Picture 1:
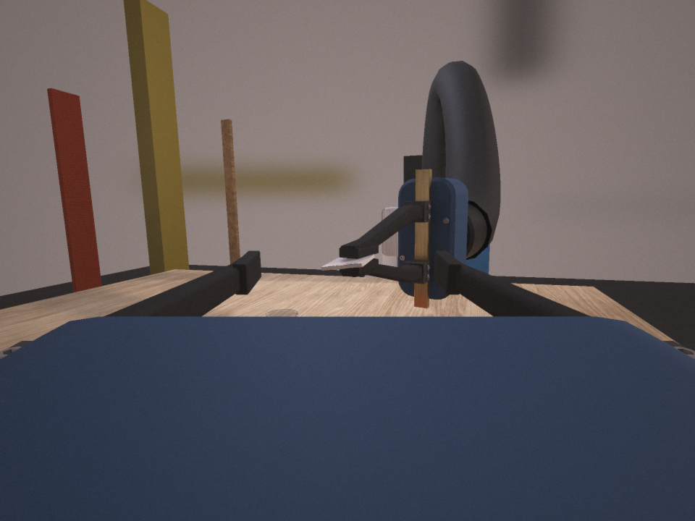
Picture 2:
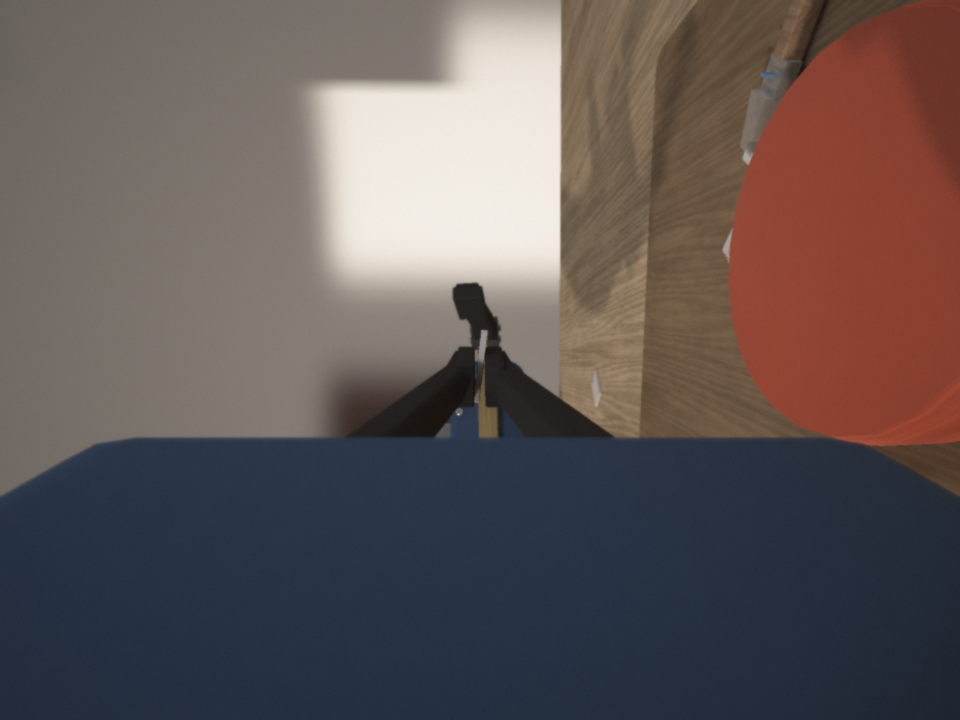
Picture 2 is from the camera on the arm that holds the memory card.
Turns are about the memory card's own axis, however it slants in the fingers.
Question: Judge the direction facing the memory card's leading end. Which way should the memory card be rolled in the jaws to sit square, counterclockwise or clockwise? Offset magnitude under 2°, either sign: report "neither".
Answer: Clockwise
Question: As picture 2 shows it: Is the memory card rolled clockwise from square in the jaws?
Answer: Yes
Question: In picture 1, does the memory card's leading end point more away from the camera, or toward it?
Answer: Toward
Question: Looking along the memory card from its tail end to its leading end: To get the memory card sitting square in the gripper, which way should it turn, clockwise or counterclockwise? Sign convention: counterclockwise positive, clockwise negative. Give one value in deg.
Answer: 7
